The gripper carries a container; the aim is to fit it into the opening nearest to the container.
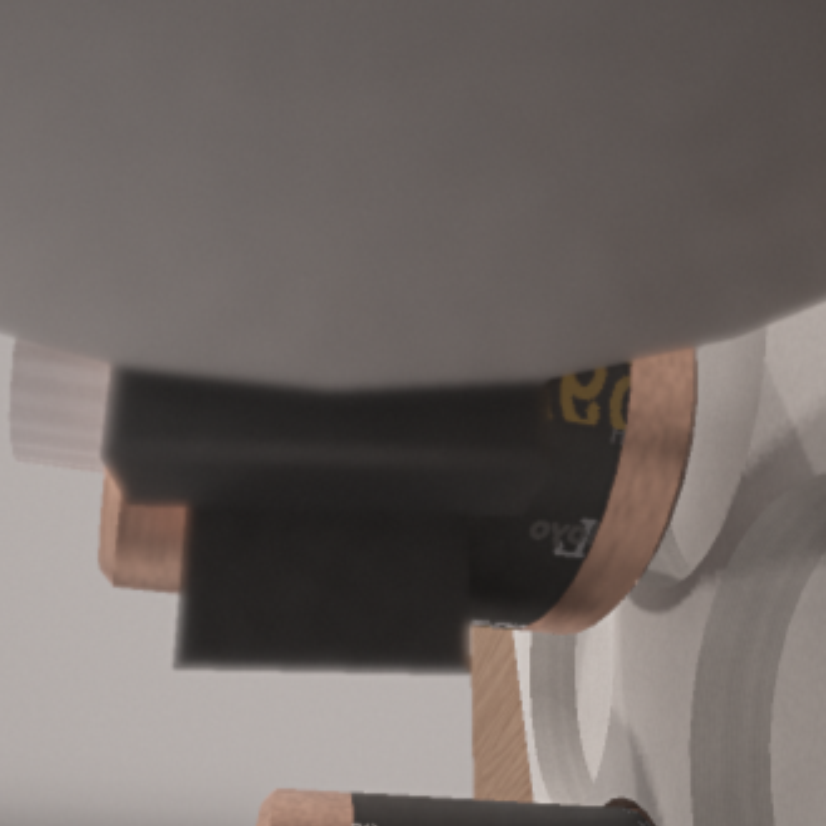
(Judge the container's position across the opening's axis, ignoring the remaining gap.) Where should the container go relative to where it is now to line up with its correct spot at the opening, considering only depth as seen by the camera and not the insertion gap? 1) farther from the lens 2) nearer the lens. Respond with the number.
1
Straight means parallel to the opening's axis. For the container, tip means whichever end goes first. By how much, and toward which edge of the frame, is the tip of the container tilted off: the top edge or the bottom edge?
5.0° toward the bottom edge
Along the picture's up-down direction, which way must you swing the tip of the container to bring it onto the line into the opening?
Upward
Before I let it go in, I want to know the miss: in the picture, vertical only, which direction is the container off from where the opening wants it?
Down
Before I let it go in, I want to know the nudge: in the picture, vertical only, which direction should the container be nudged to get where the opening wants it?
Up
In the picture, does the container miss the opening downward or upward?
It misses downward in the picture.
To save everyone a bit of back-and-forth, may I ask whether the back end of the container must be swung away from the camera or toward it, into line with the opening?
Away
